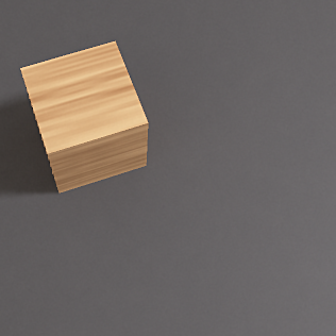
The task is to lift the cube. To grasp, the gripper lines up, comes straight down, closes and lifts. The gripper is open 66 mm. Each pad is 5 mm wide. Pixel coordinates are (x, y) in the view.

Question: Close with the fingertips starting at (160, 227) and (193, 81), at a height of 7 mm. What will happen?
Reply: The fingers miss it, and close on air.
